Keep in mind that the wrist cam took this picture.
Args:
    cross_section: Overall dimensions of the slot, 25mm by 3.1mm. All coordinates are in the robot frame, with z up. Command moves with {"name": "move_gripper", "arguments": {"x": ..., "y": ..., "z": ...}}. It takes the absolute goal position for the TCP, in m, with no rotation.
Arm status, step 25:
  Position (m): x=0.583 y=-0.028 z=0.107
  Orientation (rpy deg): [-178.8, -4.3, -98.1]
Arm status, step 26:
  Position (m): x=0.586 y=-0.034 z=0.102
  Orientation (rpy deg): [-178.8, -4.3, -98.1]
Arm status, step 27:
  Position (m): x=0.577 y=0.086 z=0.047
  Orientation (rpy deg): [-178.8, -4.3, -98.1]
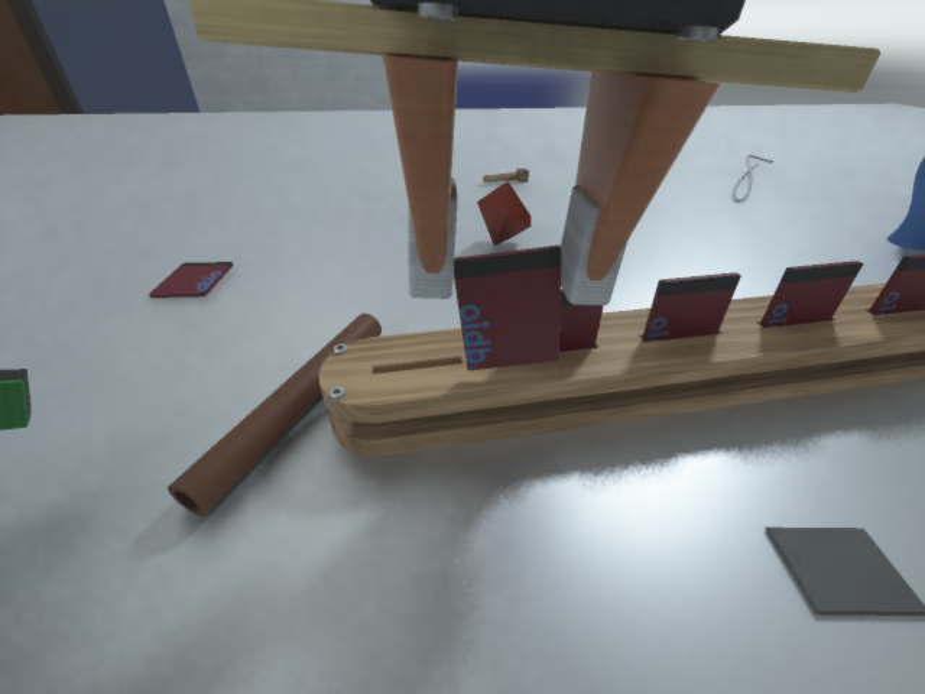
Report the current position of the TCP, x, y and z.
x=0.577 y=0.086 z=0.047
